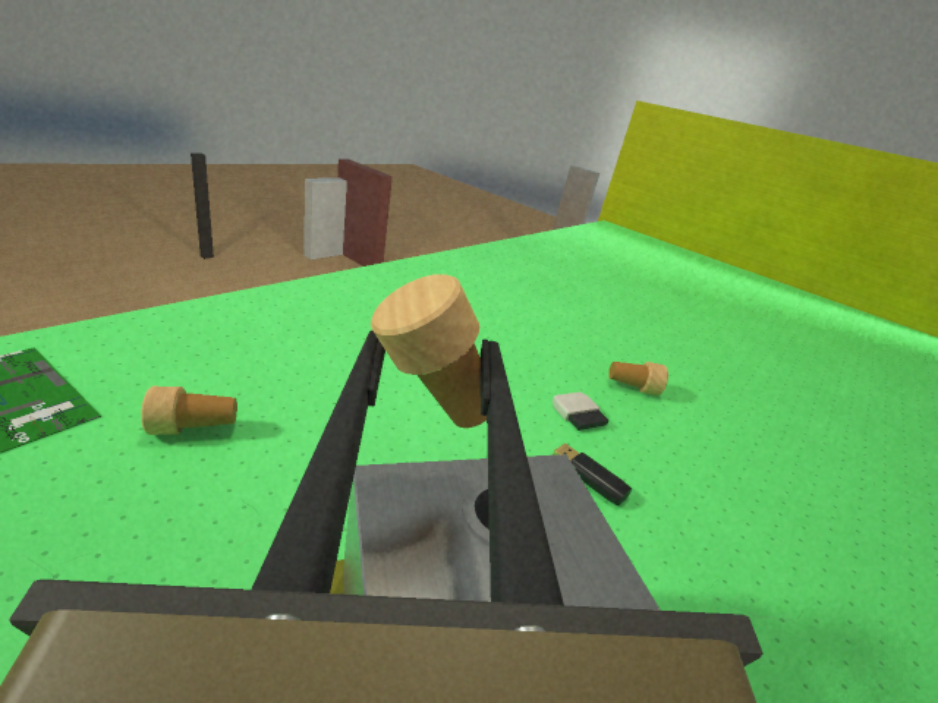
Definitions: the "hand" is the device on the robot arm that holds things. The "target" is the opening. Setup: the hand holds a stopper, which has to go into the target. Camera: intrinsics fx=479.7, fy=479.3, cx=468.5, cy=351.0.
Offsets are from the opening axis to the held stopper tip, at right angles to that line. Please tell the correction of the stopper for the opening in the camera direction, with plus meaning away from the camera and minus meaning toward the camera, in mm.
-10 mm

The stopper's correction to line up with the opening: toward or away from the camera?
Toward

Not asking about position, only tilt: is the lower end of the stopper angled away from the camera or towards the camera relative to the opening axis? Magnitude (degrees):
14° away

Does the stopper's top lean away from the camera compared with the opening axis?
No

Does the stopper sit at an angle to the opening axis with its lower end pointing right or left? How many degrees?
31° right

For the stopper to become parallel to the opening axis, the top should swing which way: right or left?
Right

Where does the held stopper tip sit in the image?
x=473, y=409

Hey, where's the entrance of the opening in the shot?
x=504, y=510

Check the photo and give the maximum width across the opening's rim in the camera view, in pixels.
62

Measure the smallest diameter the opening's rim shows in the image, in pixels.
46

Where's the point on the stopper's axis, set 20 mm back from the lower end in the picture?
x=445, y=359

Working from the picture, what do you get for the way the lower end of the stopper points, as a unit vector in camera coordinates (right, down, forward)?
[0.38, 0.75, 0.54]

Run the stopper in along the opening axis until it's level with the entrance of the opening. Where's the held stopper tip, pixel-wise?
x=458, y=472
